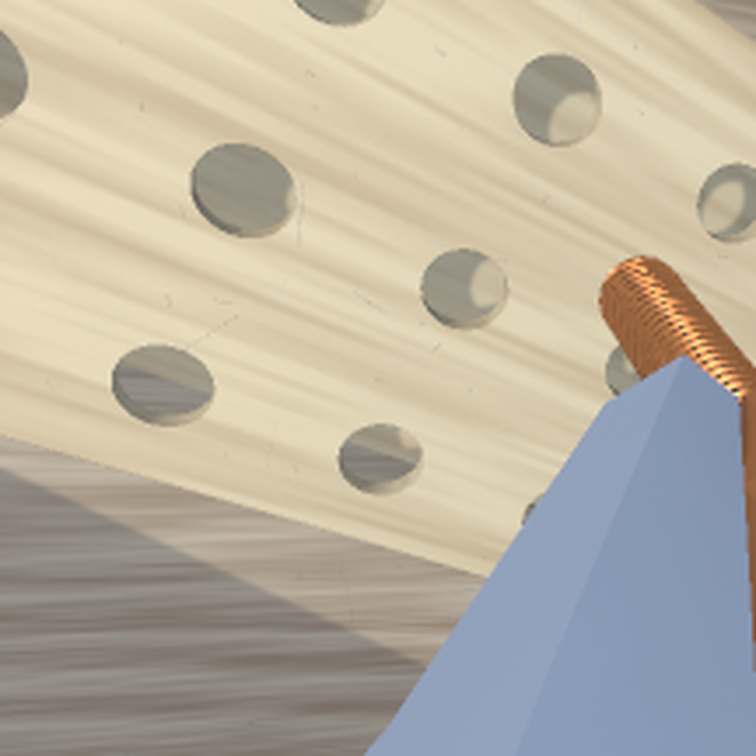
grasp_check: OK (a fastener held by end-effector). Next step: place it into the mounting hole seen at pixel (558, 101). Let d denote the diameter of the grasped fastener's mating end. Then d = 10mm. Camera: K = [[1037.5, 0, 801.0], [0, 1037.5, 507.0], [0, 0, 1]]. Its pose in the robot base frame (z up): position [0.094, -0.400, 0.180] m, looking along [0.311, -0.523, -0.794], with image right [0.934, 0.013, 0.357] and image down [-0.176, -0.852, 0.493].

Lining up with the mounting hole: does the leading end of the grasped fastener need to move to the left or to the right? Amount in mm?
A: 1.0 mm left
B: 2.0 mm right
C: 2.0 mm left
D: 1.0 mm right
C
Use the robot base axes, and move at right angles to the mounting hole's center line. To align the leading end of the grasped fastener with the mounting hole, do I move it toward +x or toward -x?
-x
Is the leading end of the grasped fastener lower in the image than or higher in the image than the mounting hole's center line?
lower
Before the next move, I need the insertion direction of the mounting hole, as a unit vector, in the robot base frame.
[0.00, 0.00, -1.00]
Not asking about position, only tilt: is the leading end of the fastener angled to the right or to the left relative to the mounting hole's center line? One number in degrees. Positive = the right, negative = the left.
-1.5
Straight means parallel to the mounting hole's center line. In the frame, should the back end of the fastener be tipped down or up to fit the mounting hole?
up
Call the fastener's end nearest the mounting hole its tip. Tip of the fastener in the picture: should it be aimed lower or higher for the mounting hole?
lower
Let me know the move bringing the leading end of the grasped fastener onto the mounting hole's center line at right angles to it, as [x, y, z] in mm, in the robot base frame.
[-2.2, 15.7, 0.0]
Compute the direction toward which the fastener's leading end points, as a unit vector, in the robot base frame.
[-0.03, 0.04, -1.00]
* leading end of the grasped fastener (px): (640, 297)
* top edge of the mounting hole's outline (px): (552, 53)
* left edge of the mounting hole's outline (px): (513, 104)
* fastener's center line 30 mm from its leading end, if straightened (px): (717, 406)
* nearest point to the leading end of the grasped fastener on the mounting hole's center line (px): (609, 155)
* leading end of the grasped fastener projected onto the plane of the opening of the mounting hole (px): (587, 221)
